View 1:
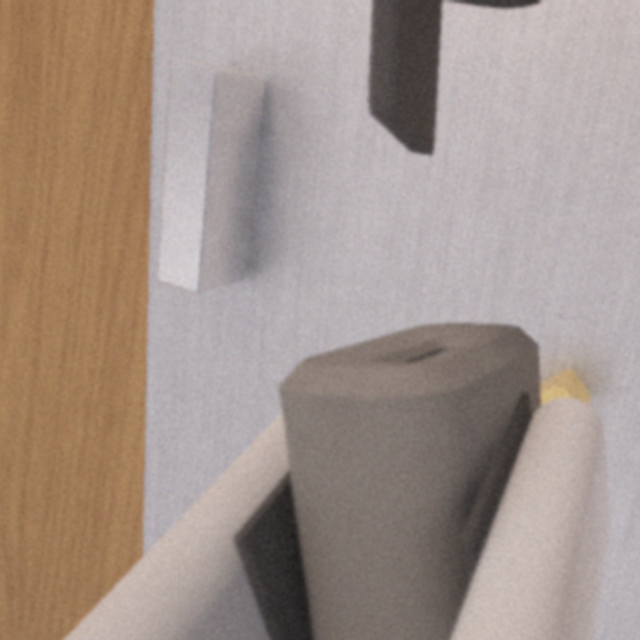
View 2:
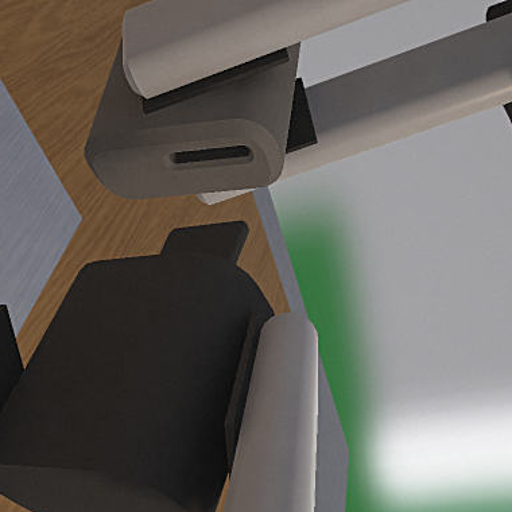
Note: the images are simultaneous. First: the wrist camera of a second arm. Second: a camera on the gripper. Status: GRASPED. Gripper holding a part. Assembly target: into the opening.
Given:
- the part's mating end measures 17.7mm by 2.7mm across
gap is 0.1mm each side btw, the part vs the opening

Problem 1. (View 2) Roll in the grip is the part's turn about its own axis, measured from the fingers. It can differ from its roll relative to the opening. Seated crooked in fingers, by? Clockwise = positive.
-20°
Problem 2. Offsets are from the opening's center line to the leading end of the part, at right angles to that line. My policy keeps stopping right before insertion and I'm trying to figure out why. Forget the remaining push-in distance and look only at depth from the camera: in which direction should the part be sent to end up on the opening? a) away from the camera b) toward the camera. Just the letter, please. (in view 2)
a
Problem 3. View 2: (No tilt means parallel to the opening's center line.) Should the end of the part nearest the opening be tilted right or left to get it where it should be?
left
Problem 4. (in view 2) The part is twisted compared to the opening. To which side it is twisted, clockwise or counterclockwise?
Counterclockwise
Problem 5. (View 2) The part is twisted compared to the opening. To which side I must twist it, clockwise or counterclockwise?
Clockwise
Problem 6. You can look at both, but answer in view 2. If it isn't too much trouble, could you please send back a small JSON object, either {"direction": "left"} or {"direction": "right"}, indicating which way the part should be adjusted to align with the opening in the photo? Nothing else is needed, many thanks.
{"direction": "left"}
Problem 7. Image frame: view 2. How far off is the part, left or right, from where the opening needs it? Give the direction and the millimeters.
3.2 mm right
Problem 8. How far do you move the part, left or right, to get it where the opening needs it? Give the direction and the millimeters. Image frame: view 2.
3.2 mm left
